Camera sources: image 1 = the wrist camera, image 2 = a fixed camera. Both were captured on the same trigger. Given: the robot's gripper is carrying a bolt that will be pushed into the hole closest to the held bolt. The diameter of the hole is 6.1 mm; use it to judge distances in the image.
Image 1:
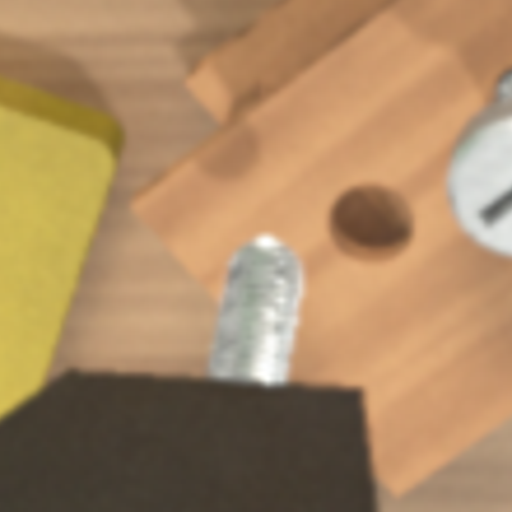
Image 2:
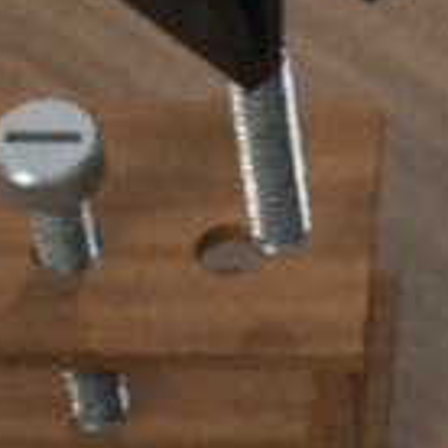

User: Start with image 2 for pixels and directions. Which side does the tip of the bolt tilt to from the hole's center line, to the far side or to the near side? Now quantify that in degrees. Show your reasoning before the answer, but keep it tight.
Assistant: Tip at (280, 233)
10 mm back along its center line: (268, 150)
If it were straight, that would be at (269, 155)
The difference has a component of 5.2 px to the far side
At about 9.07 px/mm, that's 5.2 / 9.07 = 0.6 mm
Its rear end leans asin(0.6 / 10) = 3° that way, so its tip points to the near side
Final answer: near side, 3 degrees
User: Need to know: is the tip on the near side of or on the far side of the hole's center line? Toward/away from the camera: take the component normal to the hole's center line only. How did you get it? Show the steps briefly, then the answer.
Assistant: Image 2: tip at (280, 233), hole at (228, 250)
Image 1: tip at (265, 269), hole at (371, 223)
Let g be the gap along the axis, d the offset away from image 2's camera, and s the offset to the right in image 2
s ≈ 4.5 mm
In image 2 it looks 0.7 mm out along the axis: 0.65 g + 0.76 d - 0.01 s = 0.7
In image 1 it looks -6.3 mm across the axis (right is positive): 0.88 d - 0.47 s = -6.3
Solving: g = 6.7 mm, d = -4.8 mm
Final answer: near side
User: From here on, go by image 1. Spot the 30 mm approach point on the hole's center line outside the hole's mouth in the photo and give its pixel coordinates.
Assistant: (324, 438)
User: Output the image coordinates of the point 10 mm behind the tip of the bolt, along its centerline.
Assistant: (252, 343)
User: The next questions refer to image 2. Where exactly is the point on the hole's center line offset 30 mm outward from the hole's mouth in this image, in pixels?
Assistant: (192, 7)
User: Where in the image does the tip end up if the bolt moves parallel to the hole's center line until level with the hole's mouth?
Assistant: (286, 284)
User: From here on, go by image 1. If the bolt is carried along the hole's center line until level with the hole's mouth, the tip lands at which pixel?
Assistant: (278, 227)
